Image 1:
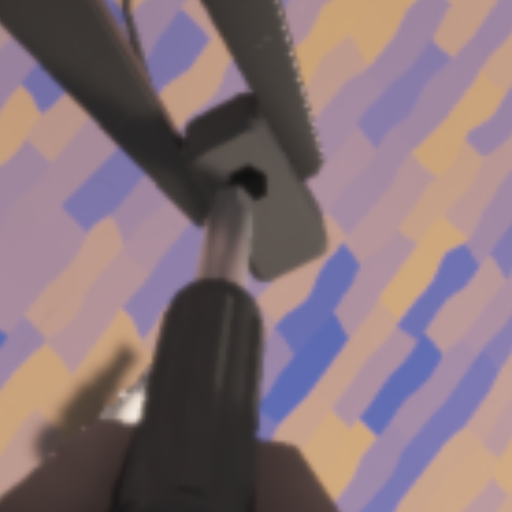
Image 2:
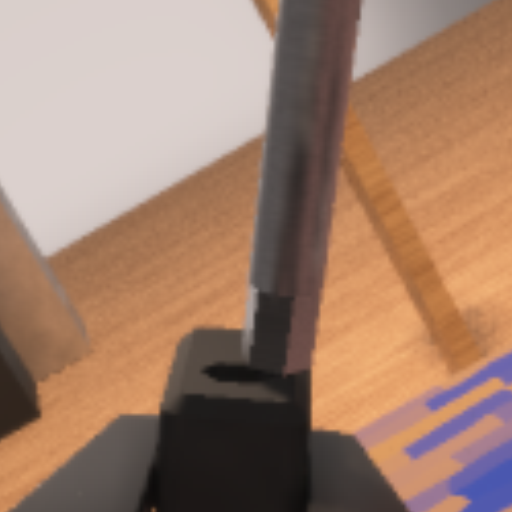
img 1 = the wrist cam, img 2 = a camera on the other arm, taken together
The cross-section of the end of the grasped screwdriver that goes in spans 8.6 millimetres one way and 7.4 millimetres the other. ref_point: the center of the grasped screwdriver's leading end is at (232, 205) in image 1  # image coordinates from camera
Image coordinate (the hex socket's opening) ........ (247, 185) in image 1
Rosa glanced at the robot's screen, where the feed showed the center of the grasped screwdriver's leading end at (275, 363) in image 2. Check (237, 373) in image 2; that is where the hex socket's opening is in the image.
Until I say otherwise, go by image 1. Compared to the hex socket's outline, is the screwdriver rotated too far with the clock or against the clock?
with
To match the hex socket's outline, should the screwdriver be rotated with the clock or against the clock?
against
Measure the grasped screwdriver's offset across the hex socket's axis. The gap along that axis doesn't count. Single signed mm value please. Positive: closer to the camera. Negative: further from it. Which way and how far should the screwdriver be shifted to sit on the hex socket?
3
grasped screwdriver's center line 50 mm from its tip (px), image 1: (216, 306)
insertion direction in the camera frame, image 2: [-0.08, 0.95, 0.30]
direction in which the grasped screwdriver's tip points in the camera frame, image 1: [0.10, -0.43, 0.90]
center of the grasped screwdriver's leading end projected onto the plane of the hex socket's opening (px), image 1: (232, 203)
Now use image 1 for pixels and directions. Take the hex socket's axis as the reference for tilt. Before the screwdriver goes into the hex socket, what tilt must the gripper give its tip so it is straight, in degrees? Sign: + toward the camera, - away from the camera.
+6°
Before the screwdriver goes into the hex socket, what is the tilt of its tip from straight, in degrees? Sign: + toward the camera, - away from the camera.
-6°
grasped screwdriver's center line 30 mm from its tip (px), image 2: (307, 110)
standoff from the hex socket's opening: 1 mm
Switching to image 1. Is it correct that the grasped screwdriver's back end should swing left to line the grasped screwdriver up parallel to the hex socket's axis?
no
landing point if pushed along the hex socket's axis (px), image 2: (275, 371)
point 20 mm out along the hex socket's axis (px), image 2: (251, 201)
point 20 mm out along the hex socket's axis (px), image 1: (252, 229)
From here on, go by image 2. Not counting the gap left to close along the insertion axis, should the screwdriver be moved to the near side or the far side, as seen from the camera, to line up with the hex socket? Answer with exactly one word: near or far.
near
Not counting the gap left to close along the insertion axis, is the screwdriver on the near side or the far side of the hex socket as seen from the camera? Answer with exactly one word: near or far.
far
